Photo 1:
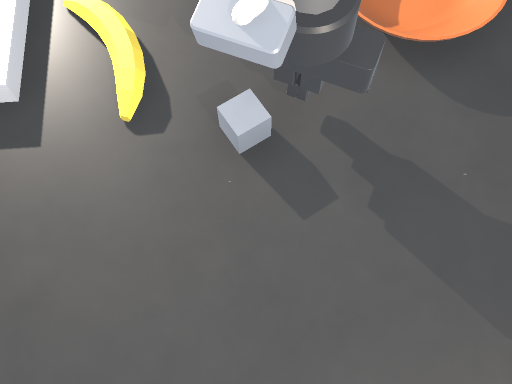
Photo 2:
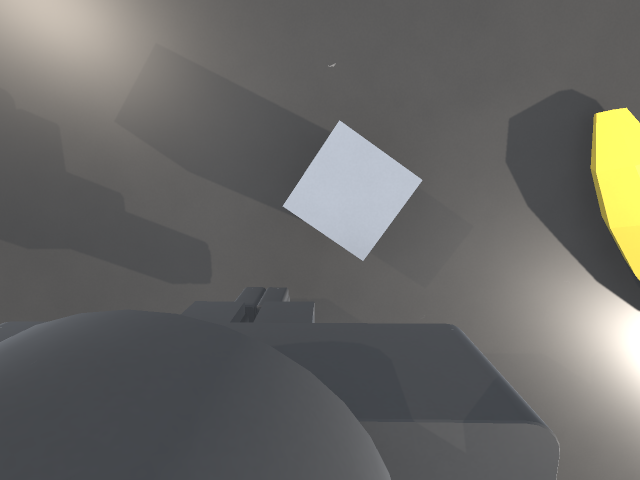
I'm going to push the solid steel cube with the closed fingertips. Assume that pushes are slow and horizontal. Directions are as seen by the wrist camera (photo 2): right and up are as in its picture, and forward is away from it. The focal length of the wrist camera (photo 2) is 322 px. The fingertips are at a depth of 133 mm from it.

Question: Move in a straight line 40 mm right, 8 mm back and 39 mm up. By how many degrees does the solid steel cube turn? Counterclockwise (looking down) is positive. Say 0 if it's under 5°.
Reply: 35
